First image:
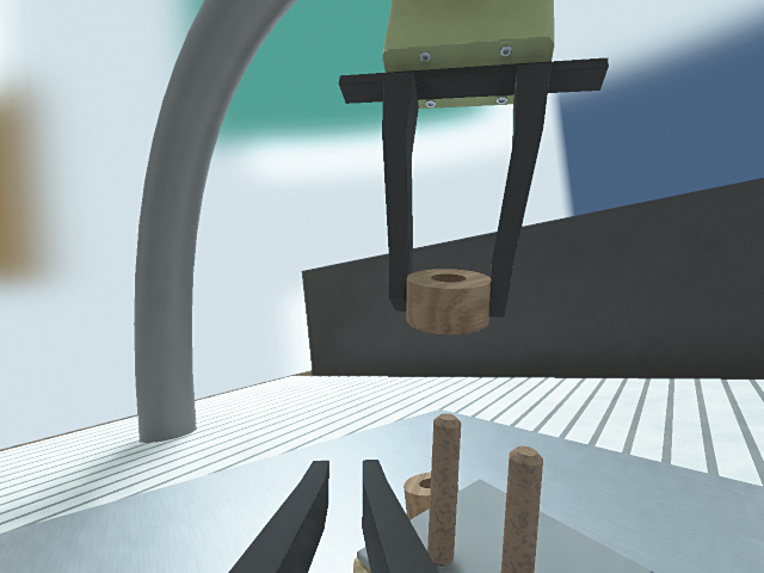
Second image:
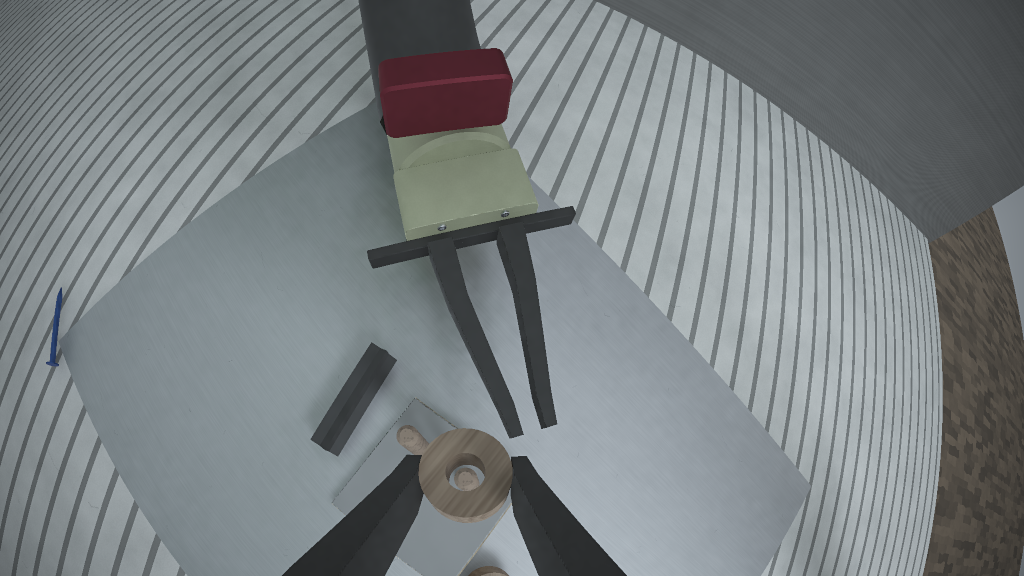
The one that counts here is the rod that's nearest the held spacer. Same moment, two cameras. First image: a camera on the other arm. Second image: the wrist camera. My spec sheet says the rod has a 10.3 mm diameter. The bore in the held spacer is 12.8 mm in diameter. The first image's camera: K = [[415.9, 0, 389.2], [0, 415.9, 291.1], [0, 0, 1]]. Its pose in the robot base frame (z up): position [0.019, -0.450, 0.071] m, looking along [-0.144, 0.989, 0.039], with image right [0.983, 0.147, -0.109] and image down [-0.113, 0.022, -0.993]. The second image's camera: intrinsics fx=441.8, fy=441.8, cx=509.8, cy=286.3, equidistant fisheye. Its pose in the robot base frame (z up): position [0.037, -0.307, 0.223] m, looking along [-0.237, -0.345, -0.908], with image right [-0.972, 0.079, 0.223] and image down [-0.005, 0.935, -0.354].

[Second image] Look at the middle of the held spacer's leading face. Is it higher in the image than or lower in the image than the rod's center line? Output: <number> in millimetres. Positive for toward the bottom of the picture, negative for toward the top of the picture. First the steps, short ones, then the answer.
Leading end at [467, 481], rod at [465, 478]
Gap along the axis ≈ 36.0 mm
Pushed straight on, it lands at [470, 486]
Its miss has a component of 7.2 px toward the bottom of the picture
Scale that way ≈ 2.25 px/mm
Offset = 7.2 / 2.25 = 3.2 mm
Answer: 3.2

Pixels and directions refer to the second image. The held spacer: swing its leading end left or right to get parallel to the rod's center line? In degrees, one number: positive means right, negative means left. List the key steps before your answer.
Leading end at [467, 481]
10 mm back along its center line: [466, 475]
If it were straight, that would be at [466, 480]
The difference has a component of 0.0 px right
At about 3.02 px/mm, that's 0.0 / 3.02 = 0.0 mm
Its rear end leans asin(0.0 / 10) = 0° that way
Answer: 0

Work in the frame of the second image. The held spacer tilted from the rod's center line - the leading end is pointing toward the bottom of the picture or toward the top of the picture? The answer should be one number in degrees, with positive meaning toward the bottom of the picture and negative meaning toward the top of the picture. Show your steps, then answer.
Leading end at [467, 481]
10 mm back along its center line: [466, 475]
If it were straight, that would be at [466, 480]
The difference has a component of 4.6 px toward the top of the picture
At about 2.93 px/mm, that's 4.6 / 2.93 = 1.6 mm
Its rear end leans asin(1.6 / 10) = 9° that way, so its leading end points toward the bottom of the picture
Answer: 9

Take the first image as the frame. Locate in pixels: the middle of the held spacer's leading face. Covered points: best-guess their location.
[447, 320]

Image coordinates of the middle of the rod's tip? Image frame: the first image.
[447, 416]

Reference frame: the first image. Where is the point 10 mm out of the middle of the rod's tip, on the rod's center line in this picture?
[448, 391]

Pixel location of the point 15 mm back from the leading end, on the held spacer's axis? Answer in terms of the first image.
[448, 281]

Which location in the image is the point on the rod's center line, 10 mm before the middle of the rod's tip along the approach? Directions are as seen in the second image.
[464, 477]

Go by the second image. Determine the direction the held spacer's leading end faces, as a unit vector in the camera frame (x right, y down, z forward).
[-0.05, 0.60, 0.79]

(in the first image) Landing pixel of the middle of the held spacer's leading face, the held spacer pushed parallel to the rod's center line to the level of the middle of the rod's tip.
[442, 412]

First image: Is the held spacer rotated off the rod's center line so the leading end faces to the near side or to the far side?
Far side
